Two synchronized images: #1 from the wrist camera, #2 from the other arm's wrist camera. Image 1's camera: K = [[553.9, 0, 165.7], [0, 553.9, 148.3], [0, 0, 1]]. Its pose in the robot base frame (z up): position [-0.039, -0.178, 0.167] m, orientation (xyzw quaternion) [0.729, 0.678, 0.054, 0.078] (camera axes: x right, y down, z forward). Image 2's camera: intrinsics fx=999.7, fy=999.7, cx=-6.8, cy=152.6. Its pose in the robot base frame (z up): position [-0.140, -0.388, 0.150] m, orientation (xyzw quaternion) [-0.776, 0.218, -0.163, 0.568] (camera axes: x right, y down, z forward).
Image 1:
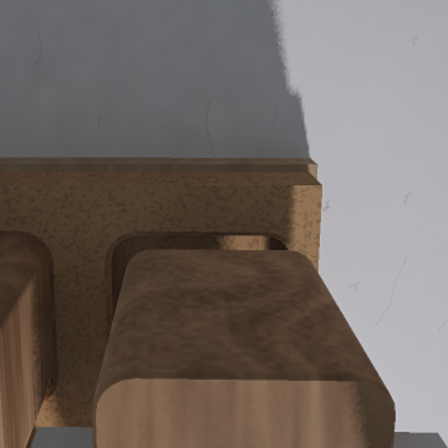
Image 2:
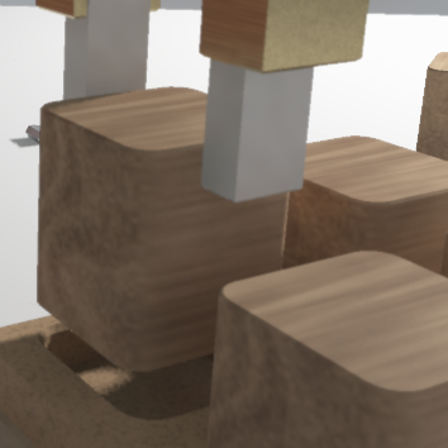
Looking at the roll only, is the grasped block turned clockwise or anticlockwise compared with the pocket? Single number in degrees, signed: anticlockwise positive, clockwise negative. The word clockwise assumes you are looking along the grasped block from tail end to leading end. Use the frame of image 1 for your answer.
0
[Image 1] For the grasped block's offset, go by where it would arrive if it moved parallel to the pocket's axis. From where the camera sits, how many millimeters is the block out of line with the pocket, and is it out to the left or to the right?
5.4 mm, to the right
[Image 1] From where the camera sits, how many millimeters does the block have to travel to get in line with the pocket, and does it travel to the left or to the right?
5.4 mm, to the left
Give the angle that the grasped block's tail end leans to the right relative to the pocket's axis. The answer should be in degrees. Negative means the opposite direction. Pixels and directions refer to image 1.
0
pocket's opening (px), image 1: (200, 322)
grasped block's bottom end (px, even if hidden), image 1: (219, 336)
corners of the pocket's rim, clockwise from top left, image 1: (110, 237), (293, 238), (287, 403), (114, 401)
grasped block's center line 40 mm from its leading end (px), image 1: (230, 422)
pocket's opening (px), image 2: (163, 351)
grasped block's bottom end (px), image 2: (152, 315)
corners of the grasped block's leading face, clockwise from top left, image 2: (30, 298), (170, 266), (283, 333), (130, 377)
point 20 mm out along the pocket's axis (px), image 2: (166, 293)
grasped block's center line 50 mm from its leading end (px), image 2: (161, 163)
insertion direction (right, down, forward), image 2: [0.00, 0.95, 0.30]
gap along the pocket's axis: 10.4 mm
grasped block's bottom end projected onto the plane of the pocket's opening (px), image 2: (150, 345)
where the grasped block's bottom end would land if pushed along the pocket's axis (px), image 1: (216, 320)
